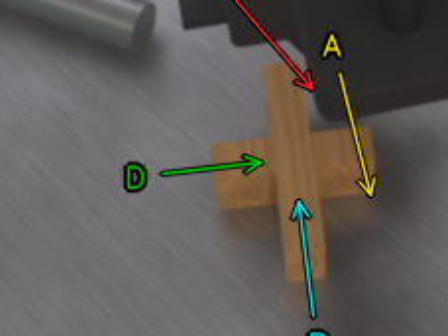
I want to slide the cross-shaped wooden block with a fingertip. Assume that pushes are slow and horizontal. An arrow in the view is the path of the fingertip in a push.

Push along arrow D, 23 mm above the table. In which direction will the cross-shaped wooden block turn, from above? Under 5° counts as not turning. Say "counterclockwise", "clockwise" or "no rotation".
no rotation

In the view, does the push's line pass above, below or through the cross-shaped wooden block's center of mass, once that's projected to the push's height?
Through it

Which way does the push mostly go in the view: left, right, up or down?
right

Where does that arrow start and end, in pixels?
From [162, 173] to [260, 162]
